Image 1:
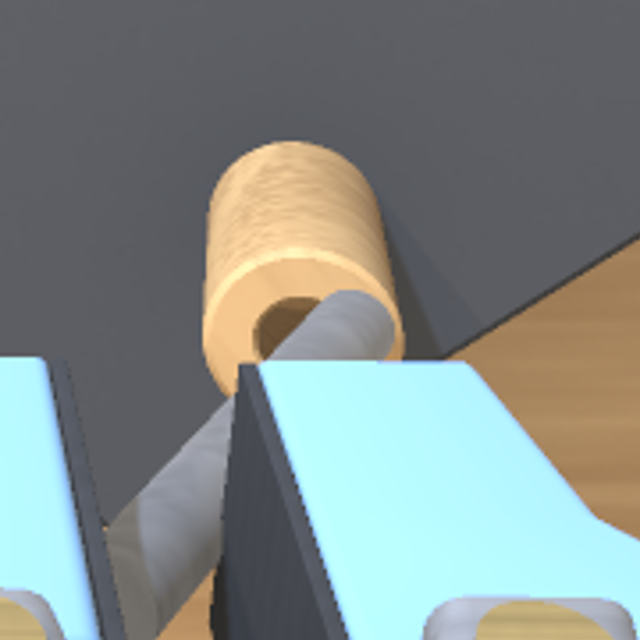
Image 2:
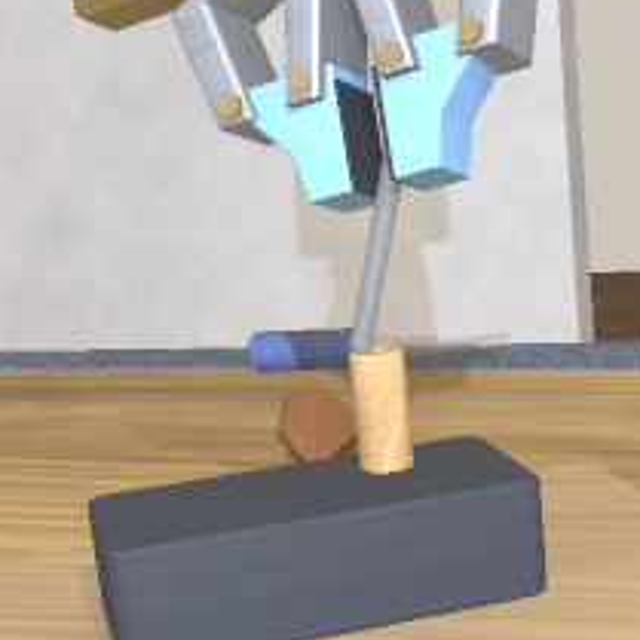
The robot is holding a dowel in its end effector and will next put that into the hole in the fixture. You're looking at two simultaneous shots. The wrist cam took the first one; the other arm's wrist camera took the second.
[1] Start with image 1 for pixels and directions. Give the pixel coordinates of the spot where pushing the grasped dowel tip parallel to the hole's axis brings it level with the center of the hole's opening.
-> [353, 323]
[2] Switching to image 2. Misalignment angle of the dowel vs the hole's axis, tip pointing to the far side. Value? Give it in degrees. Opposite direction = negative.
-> 7
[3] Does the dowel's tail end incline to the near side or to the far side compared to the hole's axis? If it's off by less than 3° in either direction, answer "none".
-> near side
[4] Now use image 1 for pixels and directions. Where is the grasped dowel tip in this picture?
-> [354, 328]
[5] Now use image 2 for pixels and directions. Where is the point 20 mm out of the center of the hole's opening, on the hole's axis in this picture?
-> [365, 244]
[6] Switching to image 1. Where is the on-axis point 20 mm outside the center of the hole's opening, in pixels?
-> [312, 490]
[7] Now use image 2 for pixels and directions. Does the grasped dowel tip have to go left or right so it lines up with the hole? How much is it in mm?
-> right, 3 mm
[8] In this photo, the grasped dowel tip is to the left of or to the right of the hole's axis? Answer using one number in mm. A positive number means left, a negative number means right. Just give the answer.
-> 3
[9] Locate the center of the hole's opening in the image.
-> [376, 350]
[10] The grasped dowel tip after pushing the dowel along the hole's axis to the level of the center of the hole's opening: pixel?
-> [360, 351]
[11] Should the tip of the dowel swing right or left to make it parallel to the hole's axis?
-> right
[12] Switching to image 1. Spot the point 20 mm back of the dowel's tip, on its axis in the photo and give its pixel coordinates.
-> [241, 456]
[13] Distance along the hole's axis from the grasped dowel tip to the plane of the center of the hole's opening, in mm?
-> 1 mm
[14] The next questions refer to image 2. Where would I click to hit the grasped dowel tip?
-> [360, 347]
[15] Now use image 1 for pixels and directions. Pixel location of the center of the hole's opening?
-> [302, 343]
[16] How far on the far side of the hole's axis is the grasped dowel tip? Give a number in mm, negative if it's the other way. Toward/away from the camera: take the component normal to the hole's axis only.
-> -1
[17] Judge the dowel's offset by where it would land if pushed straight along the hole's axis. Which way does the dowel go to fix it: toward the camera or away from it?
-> Away from the camera, 1 mm.
